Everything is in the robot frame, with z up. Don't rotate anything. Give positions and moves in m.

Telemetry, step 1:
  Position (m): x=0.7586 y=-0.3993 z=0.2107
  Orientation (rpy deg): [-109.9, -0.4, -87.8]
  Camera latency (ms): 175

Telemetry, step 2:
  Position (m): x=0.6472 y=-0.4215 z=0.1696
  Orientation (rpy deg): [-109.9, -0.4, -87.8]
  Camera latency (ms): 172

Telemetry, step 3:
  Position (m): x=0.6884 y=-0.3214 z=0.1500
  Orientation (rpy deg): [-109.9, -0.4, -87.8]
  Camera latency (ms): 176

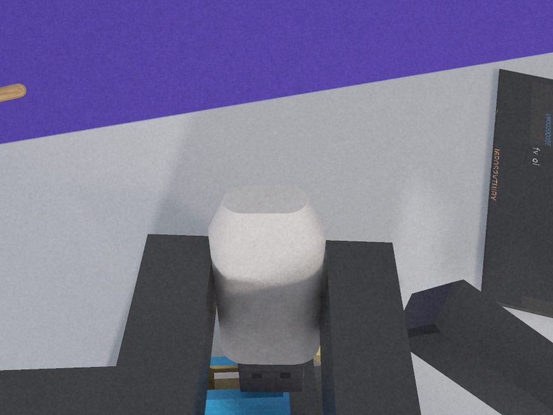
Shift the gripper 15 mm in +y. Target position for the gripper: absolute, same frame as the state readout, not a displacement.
x=0.6884 y=-0.3064 z=0.1500

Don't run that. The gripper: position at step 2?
x=0.6472 y=-0.4215 z=0.1696

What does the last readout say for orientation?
[-109.9, -0.4, -87.8]
